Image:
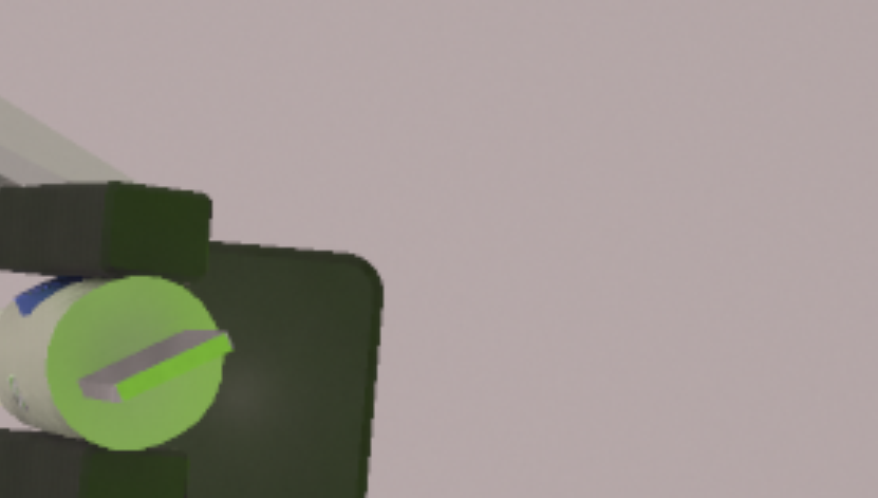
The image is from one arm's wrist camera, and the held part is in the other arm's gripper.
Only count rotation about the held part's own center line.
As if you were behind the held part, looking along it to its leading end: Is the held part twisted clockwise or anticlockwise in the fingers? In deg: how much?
Clockwise, 29 deg
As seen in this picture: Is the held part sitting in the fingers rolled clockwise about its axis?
No
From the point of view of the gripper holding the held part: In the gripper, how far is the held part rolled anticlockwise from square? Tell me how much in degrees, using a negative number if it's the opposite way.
-29
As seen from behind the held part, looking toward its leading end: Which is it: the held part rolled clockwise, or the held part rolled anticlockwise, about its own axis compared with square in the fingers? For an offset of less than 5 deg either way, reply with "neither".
Clockwise
